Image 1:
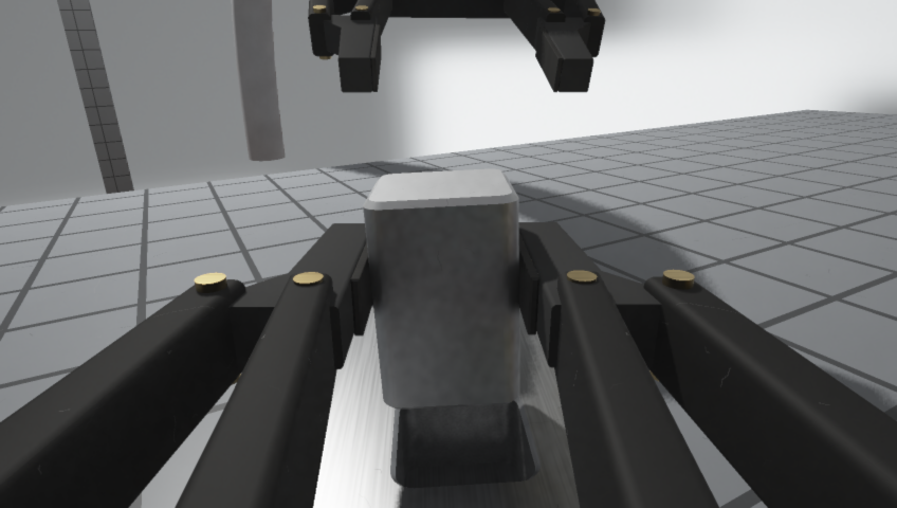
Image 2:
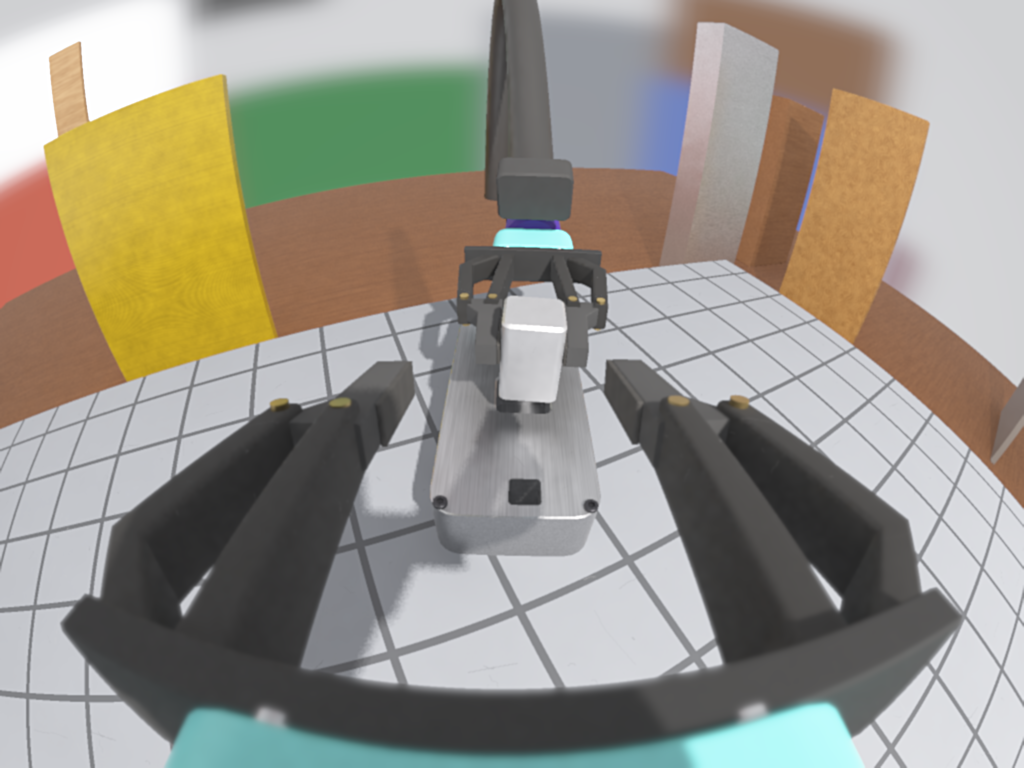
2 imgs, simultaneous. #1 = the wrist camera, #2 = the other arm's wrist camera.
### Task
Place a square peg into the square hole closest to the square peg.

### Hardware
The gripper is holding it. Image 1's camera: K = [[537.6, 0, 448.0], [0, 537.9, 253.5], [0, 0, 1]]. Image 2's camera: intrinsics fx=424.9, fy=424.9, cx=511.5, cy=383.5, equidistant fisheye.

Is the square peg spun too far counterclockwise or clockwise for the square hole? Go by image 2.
Clockwise
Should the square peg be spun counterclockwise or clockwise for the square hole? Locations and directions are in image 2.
Counterclockwise
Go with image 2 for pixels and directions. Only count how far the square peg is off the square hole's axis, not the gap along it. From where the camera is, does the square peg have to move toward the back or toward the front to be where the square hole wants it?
back
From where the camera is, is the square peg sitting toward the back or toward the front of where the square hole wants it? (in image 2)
front
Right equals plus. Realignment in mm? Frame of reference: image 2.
-2.1 mm
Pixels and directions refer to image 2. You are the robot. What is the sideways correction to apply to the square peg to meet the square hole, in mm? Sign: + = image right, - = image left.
-2.1 mm
